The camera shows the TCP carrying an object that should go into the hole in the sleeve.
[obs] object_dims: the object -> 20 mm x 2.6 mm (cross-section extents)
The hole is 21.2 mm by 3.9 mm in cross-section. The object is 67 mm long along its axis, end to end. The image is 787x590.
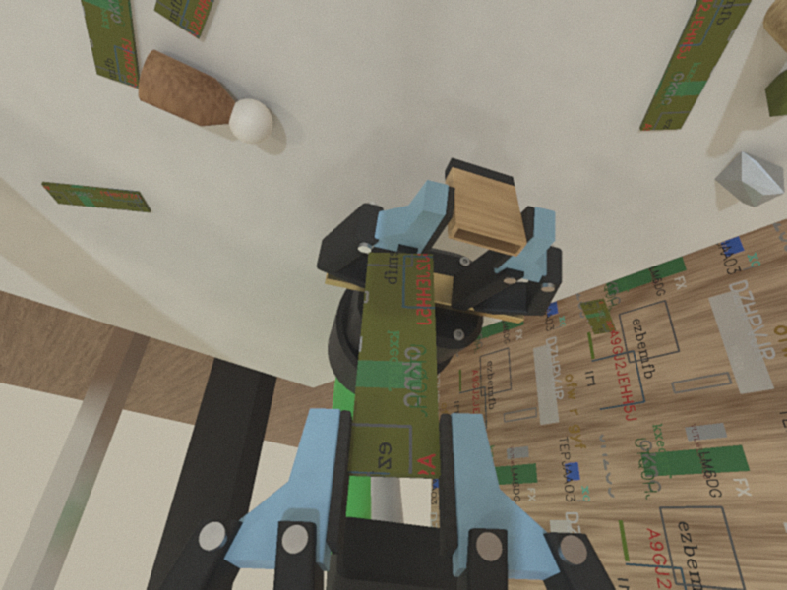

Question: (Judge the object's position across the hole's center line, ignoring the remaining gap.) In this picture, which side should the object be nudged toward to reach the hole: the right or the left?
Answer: It should be nudged toward the right.
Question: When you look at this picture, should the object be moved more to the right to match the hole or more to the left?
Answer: right
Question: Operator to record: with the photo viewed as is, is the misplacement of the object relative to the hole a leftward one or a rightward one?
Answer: Leftward
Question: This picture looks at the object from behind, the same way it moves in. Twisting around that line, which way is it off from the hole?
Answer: Counterclockwise.
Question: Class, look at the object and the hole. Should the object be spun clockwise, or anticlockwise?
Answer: clockwise
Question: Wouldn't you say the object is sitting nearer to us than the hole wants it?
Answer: No
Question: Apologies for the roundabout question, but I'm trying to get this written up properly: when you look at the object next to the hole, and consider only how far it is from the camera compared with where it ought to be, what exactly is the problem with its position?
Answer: It's too far from the camera
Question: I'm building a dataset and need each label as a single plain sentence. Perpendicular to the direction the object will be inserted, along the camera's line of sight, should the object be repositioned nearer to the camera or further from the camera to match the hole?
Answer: It should be repositioned nearer to the camera.
